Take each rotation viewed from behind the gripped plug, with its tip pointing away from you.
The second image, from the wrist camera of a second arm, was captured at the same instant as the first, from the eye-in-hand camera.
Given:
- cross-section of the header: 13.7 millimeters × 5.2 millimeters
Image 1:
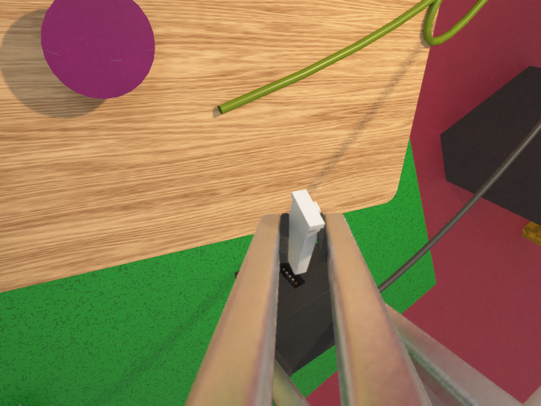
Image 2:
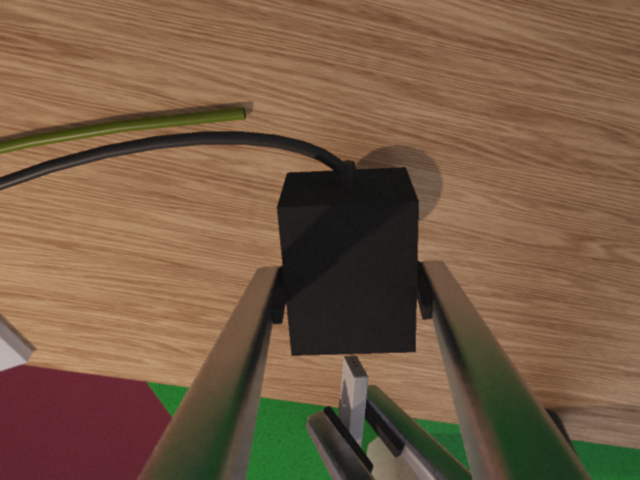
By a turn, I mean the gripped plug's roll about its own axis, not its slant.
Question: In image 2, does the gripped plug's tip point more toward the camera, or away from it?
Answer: Toward
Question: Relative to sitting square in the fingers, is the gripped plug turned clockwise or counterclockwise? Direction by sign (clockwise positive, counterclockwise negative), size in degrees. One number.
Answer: -22
